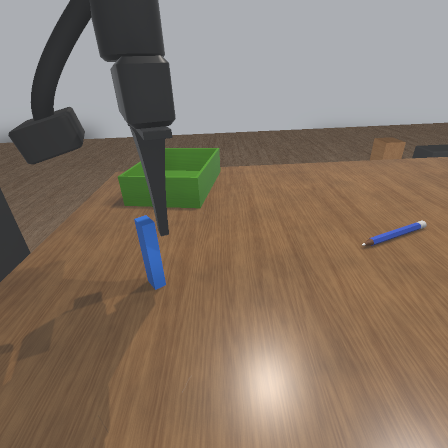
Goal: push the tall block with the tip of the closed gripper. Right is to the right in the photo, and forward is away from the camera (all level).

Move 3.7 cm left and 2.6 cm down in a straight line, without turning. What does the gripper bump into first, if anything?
The tall block
